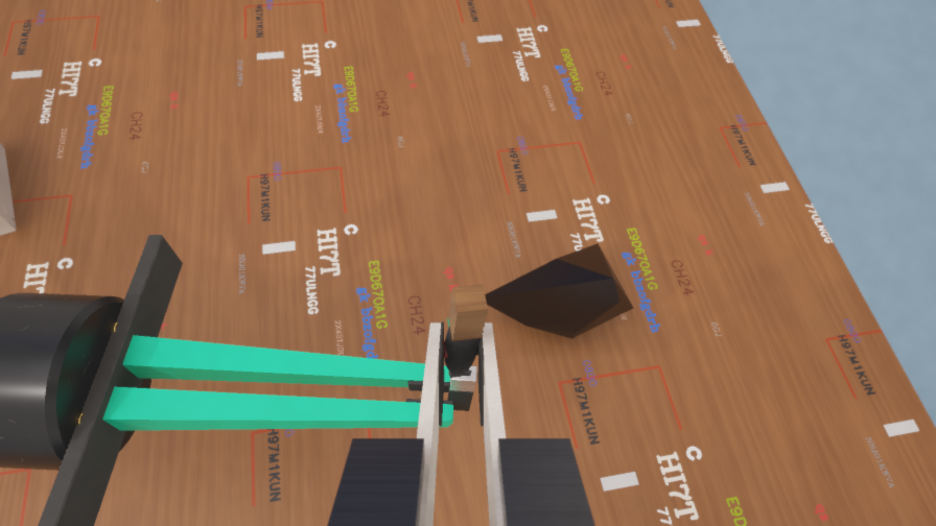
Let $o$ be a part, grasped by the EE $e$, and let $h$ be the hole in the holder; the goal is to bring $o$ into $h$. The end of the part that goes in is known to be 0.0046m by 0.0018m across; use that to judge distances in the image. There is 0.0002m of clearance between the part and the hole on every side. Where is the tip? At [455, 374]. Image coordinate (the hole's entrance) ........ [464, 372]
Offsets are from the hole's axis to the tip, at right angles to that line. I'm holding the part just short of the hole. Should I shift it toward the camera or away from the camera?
I should shift it away from the camera.
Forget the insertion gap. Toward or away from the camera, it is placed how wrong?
Too much toward the camera
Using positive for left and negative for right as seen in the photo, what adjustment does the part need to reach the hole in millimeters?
-3 mm
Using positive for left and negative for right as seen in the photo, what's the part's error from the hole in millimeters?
+3 mm
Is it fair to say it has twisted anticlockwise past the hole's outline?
Yes
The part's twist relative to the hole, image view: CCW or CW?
CCW
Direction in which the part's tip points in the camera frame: [-0.08, 0.53, 0.85]
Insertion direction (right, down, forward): [-0.06, 0.53, 0.85]
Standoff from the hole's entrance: 10 mm
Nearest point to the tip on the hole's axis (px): [466, 360]
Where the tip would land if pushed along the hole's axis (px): [454, 385]
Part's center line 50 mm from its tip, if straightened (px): [467, 298]
